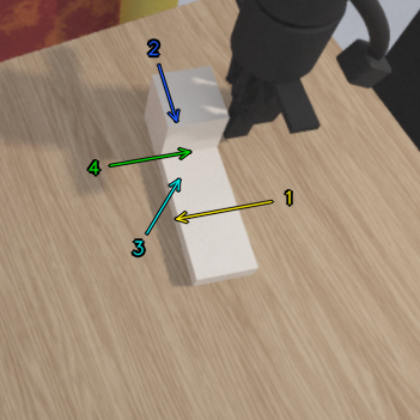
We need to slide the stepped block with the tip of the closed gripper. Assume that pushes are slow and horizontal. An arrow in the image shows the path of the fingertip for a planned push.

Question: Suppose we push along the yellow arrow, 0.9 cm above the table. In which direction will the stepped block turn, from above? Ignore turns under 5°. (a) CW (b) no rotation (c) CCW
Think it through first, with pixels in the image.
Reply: The push goes from (271, 201) to (176, 219).
In the image, it goes mostly left.
The center of mass is at (191, 152). Projected to the push's height, it's at (188, 160).
The push's line passes below the center of mass.
Pushing left, below the center of mass, turns it clockwise.
Answer: a
